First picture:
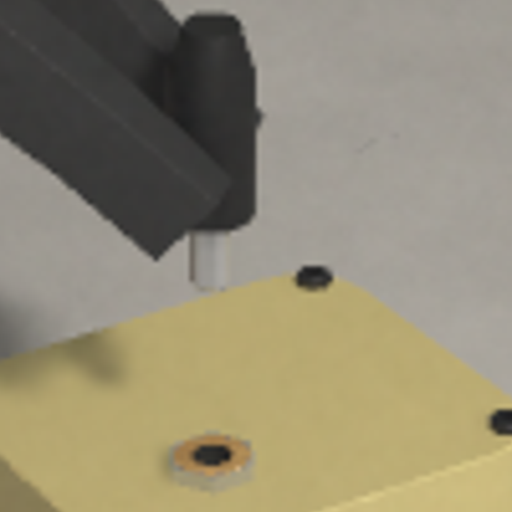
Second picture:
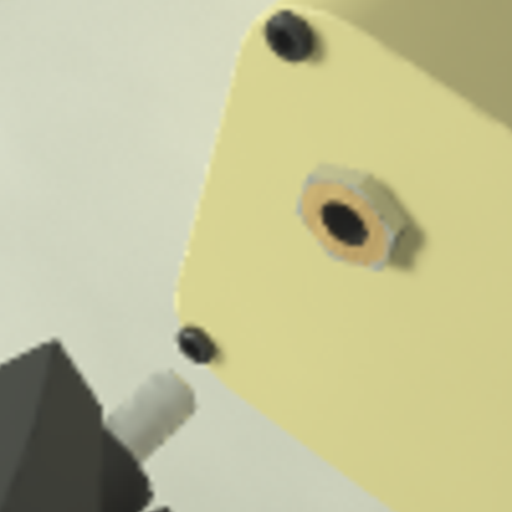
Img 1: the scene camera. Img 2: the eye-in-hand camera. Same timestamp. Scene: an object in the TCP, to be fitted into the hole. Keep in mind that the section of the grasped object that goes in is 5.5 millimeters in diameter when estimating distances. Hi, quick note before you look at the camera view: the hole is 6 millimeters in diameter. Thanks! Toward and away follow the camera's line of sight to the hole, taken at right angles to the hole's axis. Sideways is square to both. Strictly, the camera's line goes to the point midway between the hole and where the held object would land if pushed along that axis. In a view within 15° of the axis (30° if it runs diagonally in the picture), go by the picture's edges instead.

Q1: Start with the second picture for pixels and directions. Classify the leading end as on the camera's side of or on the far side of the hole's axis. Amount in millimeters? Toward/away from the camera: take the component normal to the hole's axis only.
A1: Far side, 0.3 mm

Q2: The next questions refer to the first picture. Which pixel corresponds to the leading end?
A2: (210, 284)

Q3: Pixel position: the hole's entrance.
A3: (212, 455)

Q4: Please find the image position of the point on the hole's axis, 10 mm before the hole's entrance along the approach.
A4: (210, 392)

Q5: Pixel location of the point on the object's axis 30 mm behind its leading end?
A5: (211, 84)

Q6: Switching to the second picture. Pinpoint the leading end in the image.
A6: (179, 387)

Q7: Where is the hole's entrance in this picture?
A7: (344, 223)

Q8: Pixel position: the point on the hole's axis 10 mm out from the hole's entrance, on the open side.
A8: (288, 281)

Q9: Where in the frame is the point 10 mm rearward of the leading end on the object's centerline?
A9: (110, 453)

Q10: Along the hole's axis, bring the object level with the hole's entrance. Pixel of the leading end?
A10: (339, 221)

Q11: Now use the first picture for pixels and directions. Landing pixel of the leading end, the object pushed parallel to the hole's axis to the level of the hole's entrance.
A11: (215, 456)
